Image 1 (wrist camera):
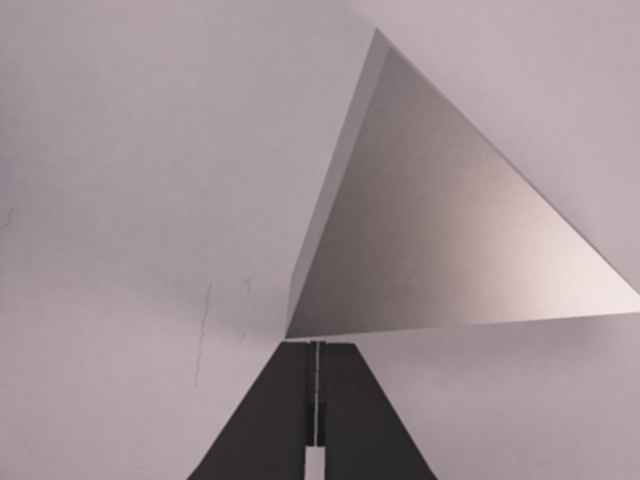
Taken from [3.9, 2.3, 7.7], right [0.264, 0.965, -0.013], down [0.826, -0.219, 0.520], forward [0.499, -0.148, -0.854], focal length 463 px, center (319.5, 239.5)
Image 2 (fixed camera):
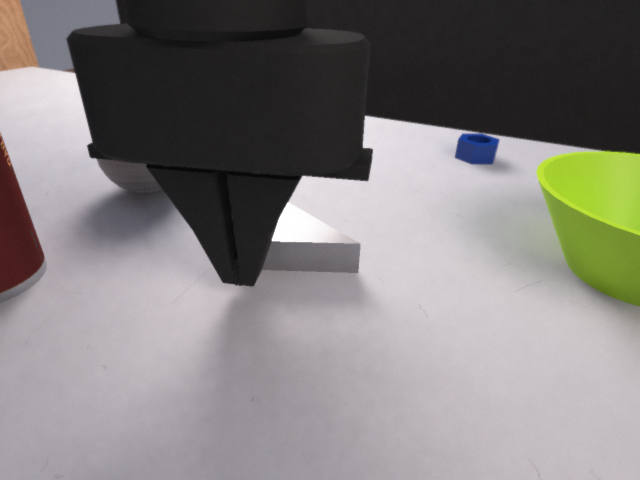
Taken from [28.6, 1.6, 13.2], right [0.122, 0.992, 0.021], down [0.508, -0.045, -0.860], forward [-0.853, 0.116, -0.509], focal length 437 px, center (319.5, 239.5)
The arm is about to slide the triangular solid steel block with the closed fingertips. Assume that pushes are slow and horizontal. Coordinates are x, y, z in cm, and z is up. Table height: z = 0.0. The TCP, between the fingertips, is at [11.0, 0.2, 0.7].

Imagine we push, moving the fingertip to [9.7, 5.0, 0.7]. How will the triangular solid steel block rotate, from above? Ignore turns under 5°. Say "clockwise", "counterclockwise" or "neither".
counterclockwise

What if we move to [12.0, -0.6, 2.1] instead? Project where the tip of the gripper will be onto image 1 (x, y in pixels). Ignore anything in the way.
[290, 456]
